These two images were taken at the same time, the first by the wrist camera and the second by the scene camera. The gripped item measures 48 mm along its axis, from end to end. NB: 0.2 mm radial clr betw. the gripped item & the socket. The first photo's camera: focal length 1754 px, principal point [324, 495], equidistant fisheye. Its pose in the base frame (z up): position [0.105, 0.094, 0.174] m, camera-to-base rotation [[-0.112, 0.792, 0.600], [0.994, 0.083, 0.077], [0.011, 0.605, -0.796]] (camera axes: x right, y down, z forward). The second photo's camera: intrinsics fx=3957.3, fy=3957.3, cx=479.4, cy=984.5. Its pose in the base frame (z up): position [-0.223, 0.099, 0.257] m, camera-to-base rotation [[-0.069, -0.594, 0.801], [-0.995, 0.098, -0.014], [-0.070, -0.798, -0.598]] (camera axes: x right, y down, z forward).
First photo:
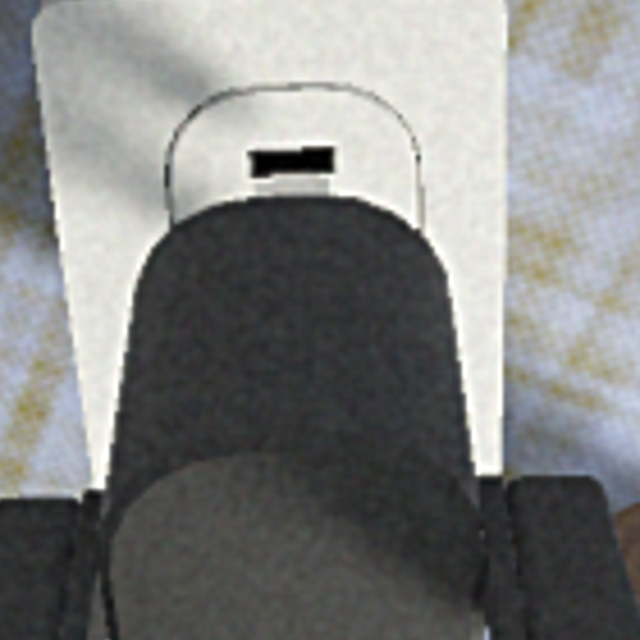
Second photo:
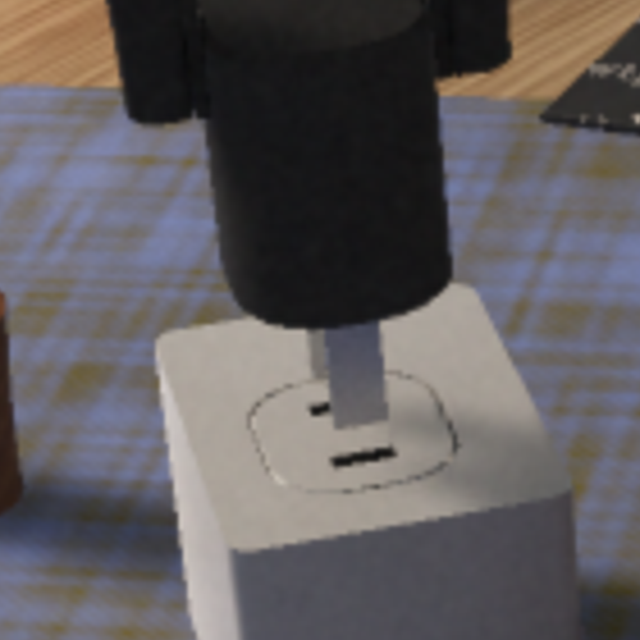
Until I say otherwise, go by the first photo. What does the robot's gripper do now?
It's lined up and straight, so slide it straight in.

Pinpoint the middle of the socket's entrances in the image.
[295, 226]

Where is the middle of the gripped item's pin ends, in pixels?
[295, 250]

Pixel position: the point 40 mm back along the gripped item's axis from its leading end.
[294, 545]

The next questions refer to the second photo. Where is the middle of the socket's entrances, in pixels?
[352, 431]

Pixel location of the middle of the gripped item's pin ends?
[349, 398]

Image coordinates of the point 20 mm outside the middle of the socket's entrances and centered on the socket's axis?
[336, 272]

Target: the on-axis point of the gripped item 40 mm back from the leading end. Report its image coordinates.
[315, 68]

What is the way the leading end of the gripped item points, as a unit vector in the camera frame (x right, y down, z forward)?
[0.07, 0.80, 0.59]

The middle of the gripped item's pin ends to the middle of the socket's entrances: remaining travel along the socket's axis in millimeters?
4 mm

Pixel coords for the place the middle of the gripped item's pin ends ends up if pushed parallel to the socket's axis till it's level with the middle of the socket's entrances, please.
[352, 430]

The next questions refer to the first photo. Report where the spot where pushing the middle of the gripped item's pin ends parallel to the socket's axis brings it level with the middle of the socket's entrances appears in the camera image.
[295, 227]
